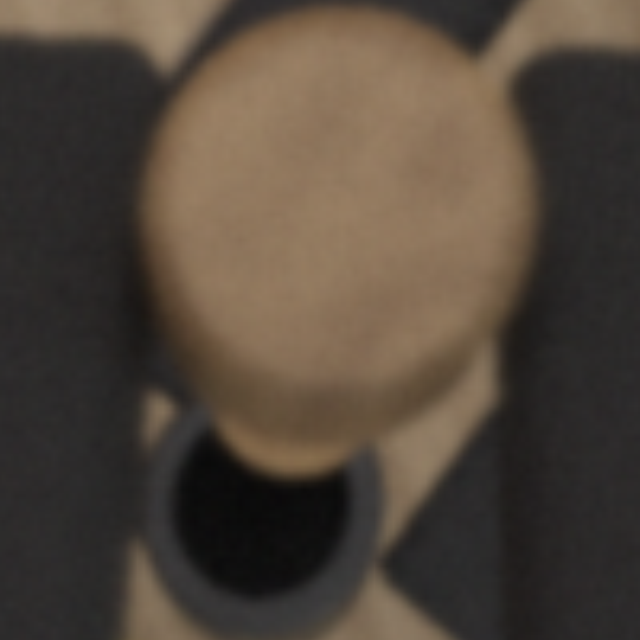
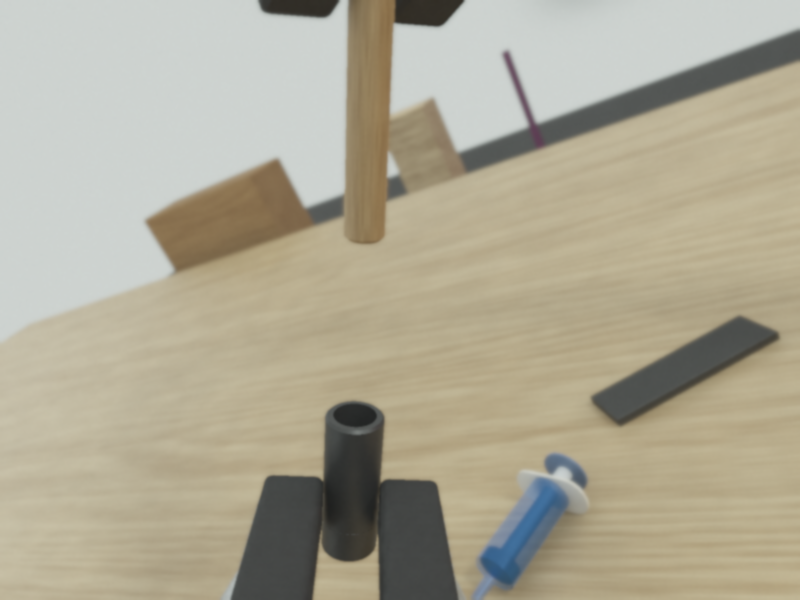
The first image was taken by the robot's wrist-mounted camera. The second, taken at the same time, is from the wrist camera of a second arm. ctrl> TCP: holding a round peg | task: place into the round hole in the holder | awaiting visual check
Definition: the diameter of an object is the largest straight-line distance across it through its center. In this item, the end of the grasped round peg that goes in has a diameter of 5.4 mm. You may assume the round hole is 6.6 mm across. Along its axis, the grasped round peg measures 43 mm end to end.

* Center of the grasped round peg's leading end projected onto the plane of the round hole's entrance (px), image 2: (355, 423)
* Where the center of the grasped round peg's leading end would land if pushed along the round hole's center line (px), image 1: (299, 447)
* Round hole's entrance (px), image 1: (261, 502)
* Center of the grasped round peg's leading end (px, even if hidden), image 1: (297, 380)
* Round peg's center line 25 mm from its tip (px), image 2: (370, 32)

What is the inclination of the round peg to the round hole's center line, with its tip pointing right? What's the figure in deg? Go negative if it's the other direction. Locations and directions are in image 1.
-1.3
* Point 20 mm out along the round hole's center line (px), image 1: (254, 463)
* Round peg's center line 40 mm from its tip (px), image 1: (336, 219)
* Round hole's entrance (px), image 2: (355, 415)

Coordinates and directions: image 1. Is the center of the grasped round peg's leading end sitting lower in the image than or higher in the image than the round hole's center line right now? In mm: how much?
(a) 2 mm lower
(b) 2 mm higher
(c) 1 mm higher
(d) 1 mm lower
b
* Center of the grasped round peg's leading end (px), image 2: (364, 239)
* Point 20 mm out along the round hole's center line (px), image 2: (361, 290)
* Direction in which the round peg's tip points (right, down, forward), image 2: [-0.05, 0.92, 0.39]
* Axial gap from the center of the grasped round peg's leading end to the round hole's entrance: 28 mm
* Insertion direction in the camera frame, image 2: [-0.07, 0.92, 0.38]

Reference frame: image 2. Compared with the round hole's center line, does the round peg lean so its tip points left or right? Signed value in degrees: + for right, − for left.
1.1
